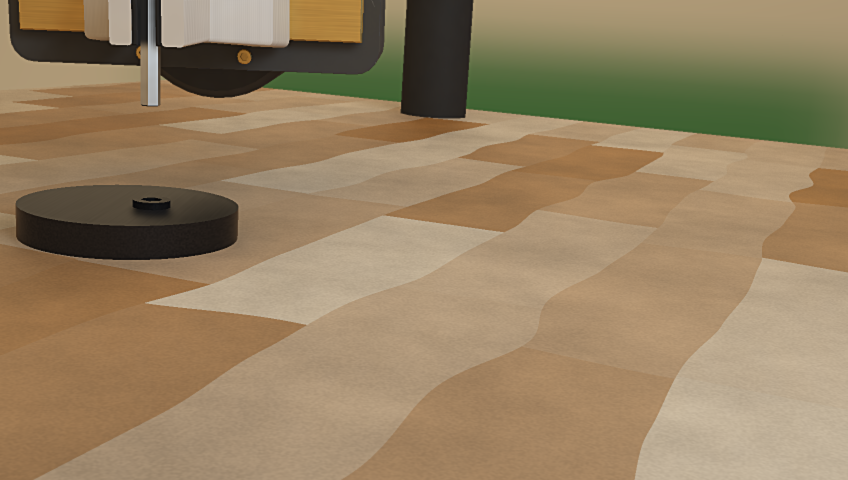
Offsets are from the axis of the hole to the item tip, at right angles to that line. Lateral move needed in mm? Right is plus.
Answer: 1 mm

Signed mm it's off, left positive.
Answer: 1 mm
